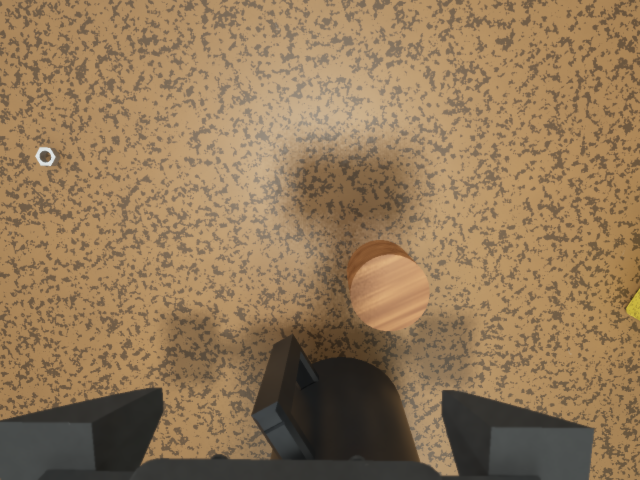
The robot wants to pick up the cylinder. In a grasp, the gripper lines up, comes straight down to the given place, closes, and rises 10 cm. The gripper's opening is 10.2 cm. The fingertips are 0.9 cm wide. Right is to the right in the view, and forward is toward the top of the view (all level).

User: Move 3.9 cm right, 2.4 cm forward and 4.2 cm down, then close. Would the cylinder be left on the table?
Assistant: Yes.

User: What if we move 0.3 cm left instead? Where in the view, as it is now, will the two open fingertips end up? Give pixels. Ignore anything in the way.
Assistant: [156, 398] and [434, 401]

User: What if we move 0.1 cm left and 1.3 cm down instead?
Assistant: [171, 382] and [430, 384]

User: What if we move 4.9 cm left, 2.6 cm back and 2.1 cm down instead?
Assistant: [70, 428] and [310, 431]

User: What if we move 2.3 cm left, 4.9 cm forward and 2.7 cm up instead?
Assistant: [42, 288] and [393, 289]

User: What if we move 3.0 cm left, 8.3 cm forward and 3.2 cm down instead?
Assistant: [108, 169] and [356, 168]
